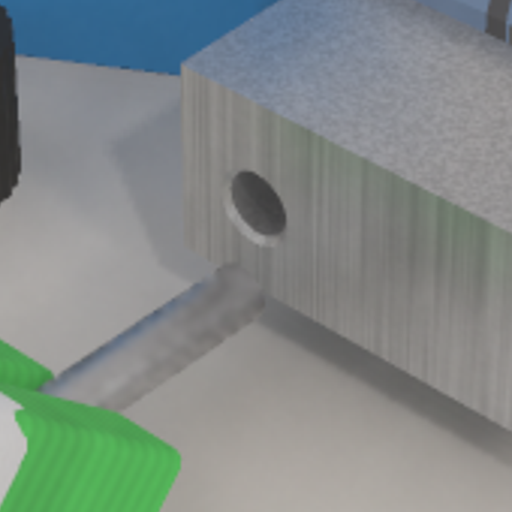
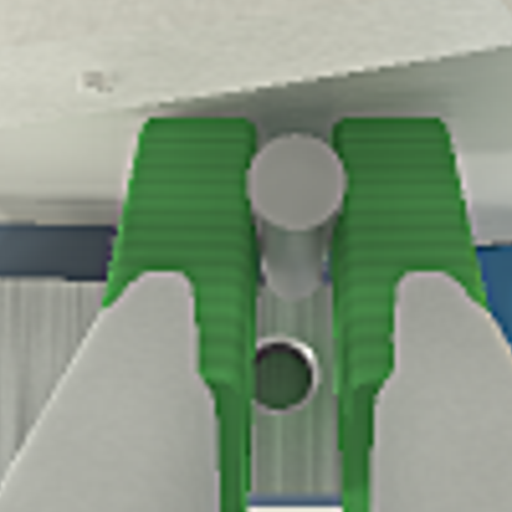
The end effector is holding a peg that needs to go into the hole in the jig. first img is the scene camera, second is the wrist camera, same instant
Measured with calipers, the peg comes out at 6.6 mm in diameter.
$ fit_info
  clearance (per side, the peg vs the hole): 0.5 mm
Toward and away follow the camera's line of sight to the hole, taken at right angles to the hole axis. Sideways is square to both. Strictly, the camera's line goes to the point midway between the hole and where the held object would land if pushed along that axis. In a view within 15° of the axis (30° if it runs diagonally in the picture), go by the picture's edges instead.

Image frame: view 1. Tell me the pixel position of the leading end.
[240, 291]

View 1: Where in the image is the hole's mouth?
[254, 207]

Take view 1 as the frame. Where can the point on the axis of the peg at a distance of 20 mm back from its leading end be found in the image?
[109, 380]

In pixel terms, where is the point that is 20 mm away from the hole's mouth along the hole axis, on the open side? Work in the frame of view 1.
[120, 301]

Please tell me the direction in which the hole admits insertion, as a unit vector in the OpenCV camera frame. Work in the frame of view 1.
[0.71, -0.40, 0.58]

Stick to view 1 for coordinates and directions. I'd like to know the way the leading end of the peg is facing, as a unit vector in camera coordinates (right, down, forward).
[0.71, -0.37, 0.60]

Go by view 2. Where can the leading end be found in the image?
[293, 271]

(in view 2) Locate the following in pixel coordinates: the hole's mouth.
[278, 375]

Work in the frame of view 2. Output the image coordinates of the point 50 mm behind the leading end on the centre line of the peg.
[295, 204]

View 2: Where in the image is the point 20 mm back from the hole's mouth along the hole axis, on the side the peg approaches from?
[276, 363]

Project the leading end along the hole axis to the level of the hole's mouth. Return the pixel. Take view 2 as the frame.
[293, 271]

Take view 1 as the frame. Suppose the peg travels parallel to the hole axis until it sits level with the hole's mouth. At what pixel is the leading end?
[242, 290]

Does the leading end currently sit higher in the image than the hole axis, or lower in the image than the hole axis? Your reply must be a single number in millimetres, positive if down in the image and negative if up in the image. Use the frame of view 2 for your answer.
-11.8

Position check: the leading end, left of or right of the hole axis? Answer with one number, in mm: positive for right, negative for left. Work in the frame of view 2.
+1.6

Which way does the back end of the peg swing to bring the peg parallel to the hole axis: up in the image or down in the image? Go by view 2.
up

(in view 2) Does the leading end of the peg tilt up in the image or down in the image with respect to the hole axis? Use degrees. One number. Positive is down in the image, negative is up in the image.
-2

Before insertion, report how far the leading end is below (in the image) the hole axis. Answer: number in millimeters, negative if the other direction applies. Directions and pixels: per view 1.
+6.2

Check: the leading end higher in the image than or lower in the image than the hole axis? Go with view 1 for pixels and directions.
lower
